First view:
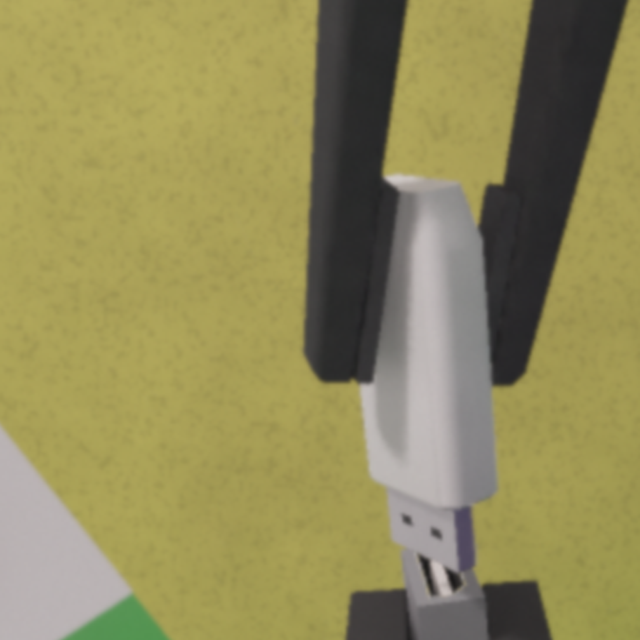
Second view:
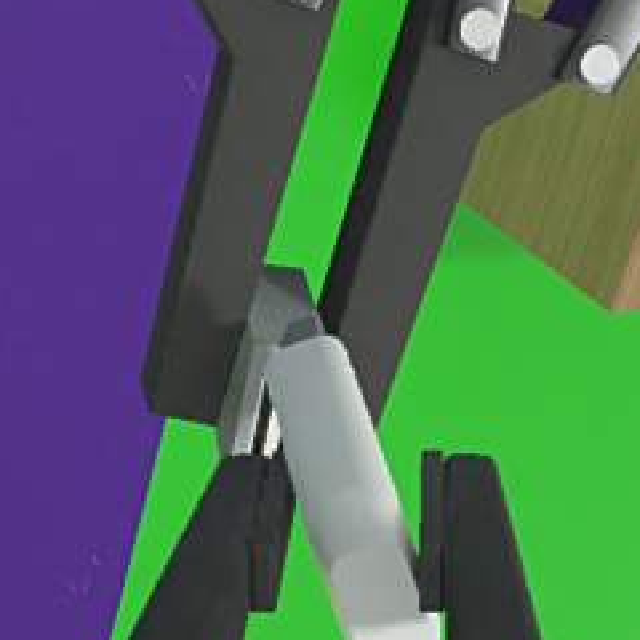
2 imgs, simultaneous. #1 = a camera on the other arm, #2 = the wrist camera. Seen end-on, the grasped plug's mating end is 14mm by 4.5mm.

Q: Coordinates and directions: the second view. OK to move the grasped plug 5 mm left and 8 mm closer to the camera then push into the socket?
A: No. That move goes the wrong way. Turn the grasped plug 29° clockwise, as seen from its tail end. Move the grasped plug 5 mm left and 8 mm farther from the camera. Then push it straight in.
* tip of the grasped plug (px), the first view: (438, 552)
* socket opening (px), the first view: (440, 572)
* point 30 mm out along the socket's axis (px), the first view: (421, 356)
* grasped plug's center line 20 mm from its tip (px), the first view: (425, 400)
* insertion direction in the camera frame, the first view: [0.09, 0.90, 0.43]
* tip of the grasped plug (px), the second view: (311, 375)
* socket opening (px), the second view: (277, 420)
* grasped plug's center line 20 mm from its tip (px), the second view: (340, 467)
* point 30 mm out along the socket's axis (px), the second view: (315, 565)
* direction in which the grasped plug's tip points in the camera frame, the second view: [-0.20, -0.35, 0.92]
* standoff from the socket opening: 7 mm
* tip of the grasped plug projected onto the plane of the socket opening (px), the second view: (302, 346)
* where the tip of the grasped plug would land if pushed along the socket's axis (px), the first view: (443, 603)

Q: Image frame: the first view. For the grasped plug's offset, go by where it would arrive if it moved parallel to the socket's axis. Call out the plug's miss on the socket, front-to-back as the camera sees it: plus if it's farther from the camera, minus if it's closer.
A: -10 mm
